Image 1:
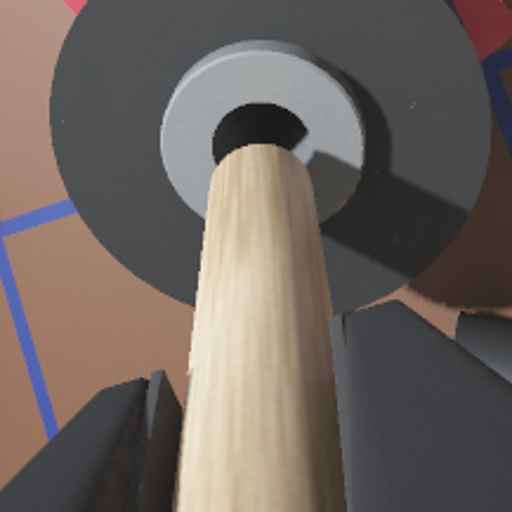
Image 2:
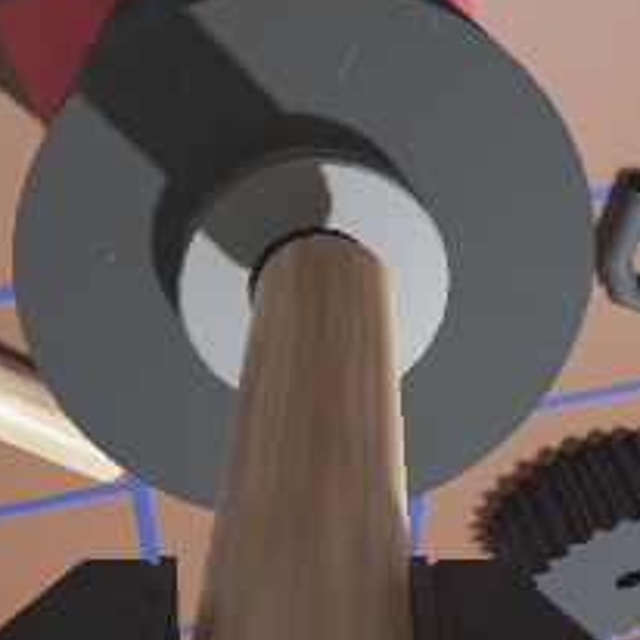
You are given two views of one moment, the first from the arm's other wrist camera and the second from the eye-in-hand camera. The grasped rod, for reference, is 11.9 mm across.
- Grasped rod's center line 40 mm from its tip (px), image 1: (266, 452)
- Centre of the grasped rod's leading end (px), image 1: (261, 192)
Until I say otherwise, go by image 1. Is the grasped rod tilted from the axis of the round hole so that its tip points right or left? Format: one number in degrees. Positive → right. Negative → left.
-4.8
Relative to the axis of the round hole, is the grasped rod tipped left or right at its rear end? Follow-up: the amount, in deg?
Right, 4.8 degrees
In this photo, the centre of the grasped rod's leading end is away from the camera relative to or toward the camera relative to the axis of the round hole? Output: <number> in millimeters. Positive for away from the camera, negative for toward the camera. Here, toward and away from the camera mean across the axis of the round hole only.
2.2
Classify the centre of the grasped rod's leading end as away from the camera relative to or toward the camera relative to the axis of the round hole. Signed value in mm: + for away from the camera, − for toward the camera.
2.2
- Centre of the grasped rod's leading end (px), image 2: (324, 297)
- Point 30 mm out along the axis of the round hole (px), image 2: (351, 491)
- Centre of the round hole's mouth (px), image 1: (262, 148)
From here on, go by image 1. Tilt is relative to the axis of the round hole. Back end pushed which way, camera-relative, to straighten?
Away from the camera.
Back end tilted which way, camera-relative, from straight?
Toward the camera.
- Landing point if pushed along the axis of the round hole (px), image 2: (318, 266)
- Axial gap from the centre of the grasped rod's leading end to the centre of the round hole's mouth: 6.3 mm
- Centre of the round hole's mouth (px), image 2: (314, 289)
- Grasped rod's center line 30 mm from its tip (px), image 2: (310, 541)
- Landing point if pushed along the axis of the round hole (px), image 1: (265, 165)
